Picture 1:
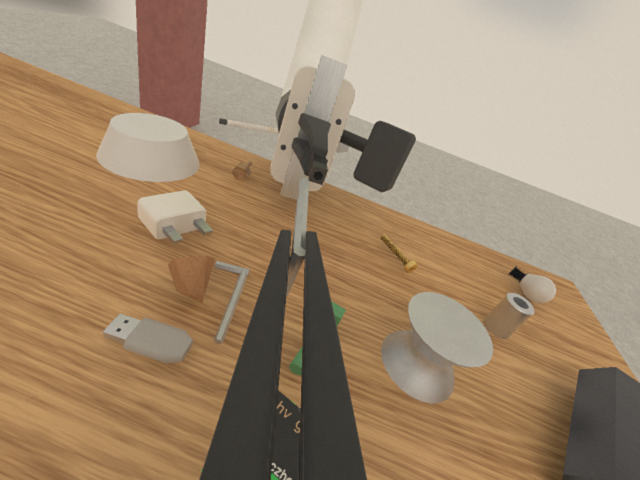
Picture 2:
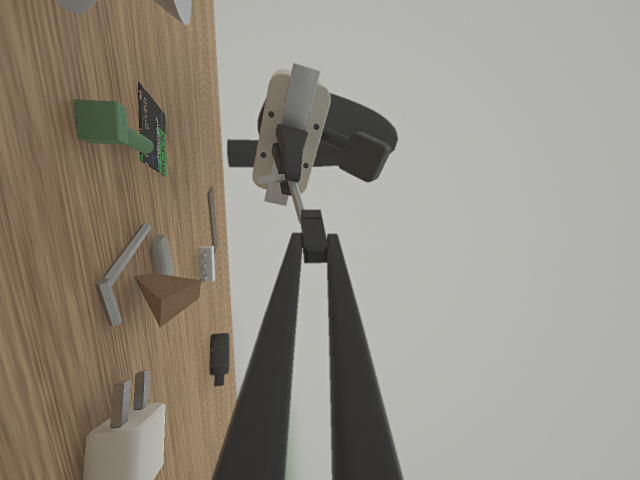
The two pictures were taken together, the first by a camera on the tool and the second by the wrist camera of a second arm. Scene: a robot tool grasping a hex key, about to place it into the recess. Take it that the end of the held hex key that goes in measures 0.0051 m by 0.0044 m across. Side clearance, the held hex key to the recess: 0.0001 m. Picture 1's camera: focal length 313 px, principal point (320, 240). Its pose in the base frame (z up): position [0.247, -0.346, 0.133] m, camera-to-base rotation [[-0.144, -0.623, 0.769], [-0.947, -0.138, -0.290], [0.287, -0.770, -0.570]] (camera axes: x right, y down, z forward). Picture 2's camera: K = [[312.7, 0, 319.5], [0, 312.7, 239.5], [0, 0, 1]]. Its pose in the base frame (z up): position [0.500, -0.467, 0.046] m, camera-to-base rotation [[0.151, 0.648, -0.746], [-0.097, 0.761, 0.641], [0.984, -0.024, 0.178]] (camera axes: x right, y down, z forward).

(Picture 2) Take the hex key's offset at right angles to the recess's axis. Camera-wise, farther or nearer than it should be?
Farther
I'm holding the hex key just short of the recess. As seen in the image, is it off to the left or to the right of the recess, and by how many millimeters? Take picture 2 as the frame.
To the left, 3.0 mm
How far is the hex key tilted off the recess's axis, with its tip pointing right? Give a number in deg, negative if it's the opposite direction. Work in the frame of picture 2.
+5.7
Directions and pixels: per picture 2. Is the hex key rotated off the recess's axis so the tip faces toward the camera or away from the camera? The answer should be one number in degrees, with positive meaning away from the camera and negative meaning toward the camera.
+0.9
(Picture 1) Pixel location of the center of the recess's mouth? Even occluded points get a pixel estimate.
(318, 175)
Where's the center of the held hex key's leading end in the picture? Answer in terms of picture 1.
(304, 181)
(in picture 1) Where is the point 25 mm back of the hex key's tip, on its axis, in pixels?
(301, 209)
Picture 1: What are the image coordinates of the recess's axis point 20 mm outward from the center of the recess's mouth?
(319, 191)
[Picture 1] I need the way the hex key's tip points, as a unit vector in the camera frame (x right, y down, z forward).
[0.00, -0.62, 0.79]
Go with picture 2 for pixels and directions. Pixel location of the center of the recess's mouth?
(310, 217)
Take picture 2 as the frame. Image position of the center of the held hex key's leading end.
(304, 222)
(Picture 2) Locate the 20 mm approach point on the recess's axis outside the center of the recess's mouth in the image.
(307, 197)
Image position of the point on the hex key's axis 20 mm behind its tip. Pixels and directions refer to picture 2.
(298, 203)
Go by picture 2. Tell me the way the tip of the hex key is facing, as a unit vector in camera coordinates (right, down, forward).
[0.19, 0.53, -0.83]
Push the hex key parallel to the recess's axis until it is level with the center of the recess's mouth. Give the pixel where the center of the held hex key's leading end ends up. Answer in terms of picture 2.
(305, 231)
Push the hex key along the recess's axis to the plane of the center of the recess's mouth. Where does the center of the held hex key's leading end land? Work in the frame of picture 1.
(304, 175)
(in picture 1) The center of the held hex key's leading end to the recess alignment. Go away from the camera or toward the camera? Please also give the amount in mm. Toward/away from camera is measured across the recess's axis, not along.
0.1 mm away
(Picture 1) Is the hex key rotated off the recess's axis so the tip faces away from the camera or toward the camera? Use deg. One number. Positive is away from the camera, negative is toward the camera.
-5.5
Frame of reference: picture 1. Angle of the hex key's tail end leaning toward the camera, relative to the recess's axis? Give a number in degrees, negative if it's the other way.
-5.5
